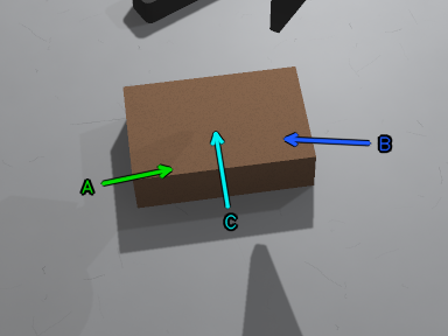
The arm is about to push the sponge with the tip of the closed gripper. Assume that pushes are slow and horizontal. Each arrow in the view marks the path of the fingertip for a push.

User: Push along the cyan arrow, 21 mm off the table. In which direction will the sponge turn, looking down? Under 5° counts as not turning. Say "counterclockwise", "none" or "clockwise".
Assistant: none
